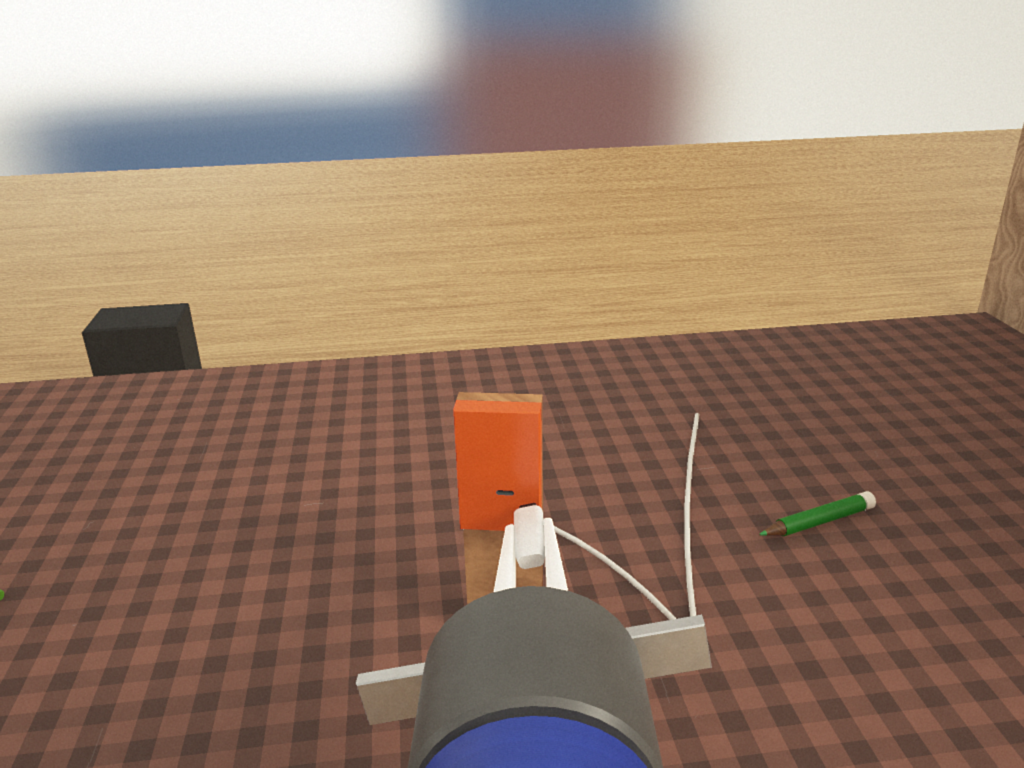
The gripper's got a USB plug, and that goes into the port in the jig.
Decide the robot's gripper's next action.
Tilt the USB plug's rear end 6 degrees left and 6 degrees away from the camera, pivoting on its tip. Roll it 11 degrees clockwise, as seen from its rear end. Shift the USB plug 11 mm left and 4 mm towards the camera. Then push it straight in.
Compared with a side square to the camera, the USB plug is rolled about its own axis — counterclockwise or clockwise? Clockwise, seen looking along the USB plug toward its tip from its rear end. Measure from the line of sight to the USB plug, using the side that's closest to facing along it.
counterclockwise
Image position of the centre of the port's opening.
(505, 492)
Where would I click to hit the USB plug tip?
(527, 505)
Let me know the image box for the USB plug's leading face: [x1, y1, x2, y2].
[519, 502, 536, 509]
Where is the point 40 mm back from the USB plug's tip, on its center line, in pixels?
(530, 553)
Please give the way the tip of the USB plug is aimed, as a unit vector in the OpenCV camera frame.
[-0.01, -0.36, 0.93]
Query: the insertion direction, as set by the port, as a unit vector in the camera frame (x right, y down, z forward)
[0.10, -0.45, 0.89]
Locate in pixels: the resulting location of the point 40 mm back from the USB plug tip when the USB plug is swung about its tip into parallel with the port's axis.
(520, 560)
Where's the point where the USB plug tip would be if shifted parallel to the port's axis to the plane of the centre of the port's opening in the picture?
(528, 503)
